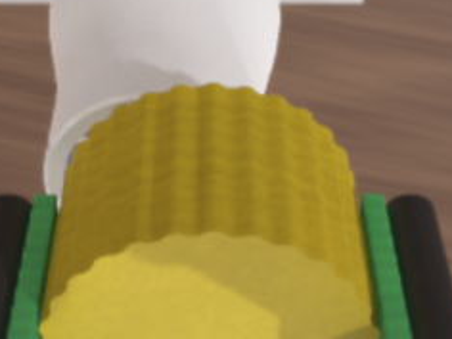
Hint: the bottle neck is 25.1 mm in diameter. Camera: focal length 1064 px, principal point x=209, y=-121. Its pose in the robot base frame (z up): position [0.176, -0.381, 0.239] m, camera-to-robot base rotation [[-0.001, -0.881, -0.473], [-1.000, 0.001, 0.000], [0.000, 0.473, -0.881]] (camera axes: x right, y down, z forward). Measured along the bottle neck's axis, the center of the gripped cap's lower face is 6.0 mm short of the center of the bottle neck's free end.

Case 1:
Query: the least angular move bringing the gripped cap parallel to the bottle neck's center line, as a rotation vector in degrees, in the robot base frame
[0, 0, 0]

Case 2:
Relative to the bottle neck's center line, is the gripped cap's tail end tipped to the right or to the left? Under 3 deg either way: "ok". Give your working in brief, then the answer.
Leading end at x=209, y=197
10 mm back along its center line: x=208, y=272
If it were straight, that would be at x=208, y=272
The difference has a component of 0.0 px to the left
At about 10.24 px/mm, that's 0.0 / 10.24 = 0.0 mm
Its tail end leans asin(0.0 / 10) = 0° that way
Final answer: ok

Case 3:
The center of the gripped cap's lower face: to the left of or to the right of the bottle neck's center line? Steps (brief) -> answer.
Leading end at x=209, y=197, bottle neck at x=154, y=182
Gap along the axis ≈ 6.0 mm
Pushed straight on, it lands at x=209, y=157
Its miss has a component of 53.4 px to the right
Scale that way ≈ 8.95 px/mm
Offset = 53.4 / 8.95 = 6.0 mm
Final answer: right

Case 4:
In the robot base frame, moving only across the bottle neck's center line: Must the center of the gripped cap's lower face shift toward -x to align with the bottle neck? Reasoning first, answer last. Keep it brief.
Move to the right ≈ -6.0 mm, along [-0.04, -1.00, 0.00]
Move away from the viewer ≈ 3.9 mm, along [-1.00, 0.04, 0.00]
x: -6.0 × -0.04 + 3.9 × -1.0 = -3.7 mm
Final answer: yes

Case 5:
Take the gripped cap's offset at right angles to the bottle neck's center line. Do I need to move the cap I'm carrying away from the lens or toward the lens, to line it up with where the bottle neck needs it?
I need to move it away from the lens.

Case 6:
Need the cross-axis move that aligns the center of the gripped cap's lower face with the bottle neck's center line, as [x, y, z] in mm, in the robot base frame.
[-3.7, 6.1, 0.0]
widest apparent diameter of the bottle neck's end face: 213 px
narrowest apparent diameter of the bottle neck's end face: 159 px
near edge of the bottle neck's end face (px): x=156, y=98
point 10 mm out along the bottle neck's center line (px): x=150, y=251
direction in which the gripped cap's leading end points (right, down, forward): [0.00, -0.47, 0.88]
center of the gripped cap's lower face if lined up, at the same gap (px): x=152, y=222
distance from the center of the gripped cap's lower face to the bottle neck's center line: 7.2 mm
